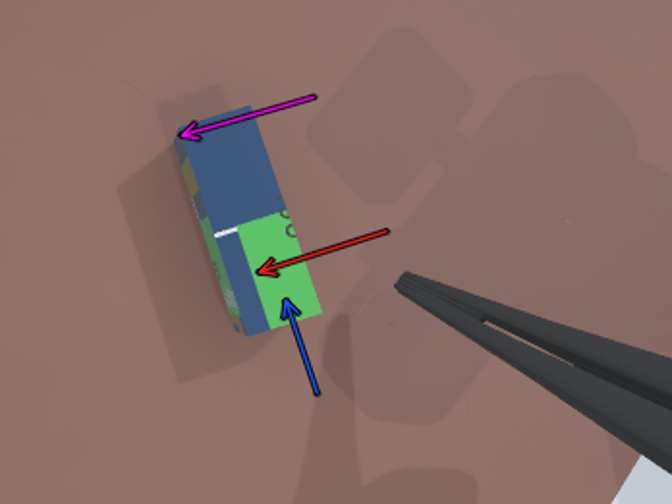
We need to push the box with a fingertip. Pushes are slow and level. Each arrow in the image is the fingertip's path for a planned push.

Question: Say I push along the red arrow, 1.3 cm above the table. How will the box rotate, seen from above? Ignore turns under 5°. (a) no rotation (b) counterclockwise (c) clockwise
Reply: c
